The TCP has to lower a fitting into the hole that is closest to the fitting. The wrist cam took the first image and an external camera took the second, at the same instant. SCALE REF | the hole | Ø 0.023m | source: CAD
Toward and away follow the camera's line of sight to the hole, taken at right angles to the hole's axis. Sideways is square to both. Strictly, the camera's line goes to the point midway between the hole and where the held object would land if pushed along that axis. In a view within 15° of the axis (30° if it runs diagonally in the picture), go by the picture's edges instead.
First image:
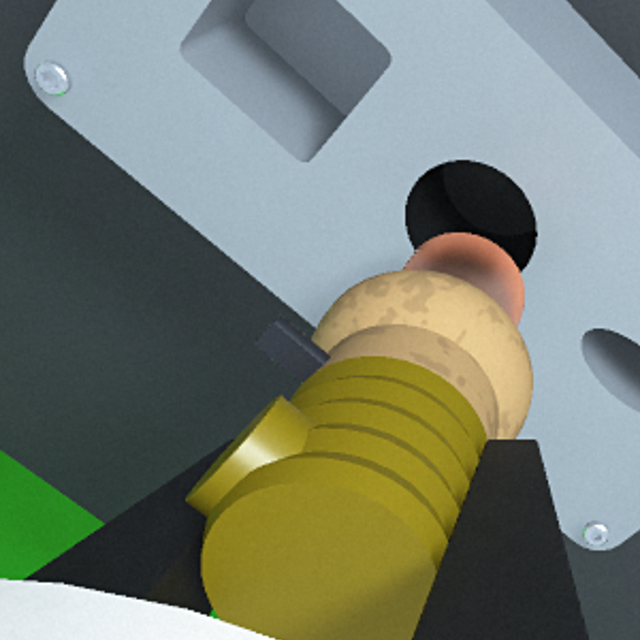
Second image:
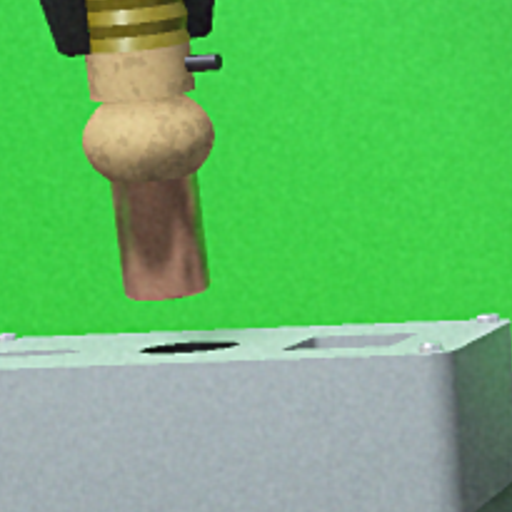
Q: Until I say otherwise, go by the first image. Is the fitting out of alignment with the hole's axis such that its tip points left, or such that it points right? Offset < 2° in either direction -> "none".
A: none
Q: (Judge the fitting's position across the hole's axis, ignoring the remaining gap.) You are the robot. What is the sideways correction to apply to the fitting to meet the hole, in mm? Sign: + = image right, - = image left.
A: -4.6 mm
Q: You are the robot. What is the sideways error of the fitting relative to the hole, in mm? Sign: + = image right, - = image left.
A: +4.6 mm
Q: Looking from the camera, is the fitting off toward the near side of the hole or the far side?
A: Far side
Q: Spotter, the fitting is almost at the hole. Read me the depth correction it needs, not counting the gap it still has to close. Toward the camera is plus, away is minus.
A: +4.3 mm
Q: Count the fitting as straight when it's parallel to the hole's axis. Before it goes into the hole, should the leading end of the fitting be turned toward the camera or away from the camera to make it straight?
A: toward
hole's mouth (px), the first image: (470, 226)
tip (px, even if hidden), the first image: (464, 290)
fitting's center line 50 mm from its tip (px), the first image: (398, 426)
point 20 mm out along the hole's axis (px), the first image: (441, 273)
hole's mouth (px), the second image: (189, 347)
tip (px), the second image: (167, 291)
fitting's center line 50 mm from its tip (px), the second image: (140, 75)
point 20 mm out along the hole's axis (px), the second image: (182, 260)
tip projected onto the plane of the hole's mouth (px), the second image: (172, 346)
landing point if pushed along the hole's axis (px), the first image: (482, 260)
